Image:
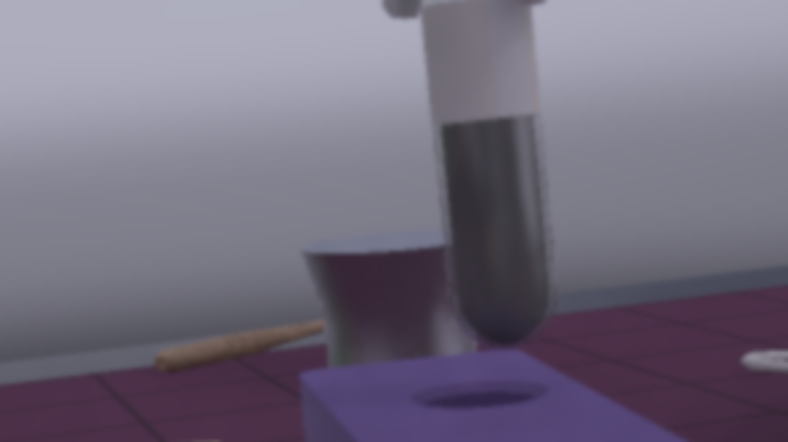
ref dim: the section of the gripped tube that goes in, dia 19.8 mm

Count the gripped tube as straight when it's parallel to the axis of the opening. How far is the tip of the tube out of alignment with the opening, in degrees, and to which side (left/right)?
2 degrees, right
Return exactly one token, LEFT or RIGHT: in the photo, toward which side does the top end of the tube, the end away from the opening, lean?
LEFT
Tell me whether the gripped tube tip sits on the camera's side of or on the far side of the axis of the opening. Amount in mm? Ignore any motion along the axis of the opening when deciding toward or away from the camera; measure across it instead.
Unclear from this view: probably between 4.0 mm to the camera's side and 7.0 mm to the far side. I'd look again from closer, or from another side.
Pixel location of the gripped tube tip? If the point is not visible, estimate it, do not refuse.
(508, 347)
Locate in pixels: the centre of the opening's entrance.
(479, 394)
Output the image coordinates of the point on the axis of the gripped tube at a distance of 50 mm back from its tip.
(481, 73)
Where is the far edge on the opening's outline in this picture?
(478, 383)
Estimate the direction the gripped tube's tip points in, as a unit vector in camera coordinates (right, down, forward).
[0.12, 0.98, 0.15]
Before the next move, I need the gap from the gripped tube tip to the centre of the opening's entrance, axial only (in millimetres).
8.5 mm
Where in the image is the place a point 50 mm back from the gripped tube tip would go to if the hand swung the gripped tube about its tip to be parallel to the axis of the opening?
(491, 71)
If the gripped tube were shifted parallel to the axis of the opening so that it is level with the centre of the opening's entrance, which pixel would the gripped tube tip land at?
(511, 392)
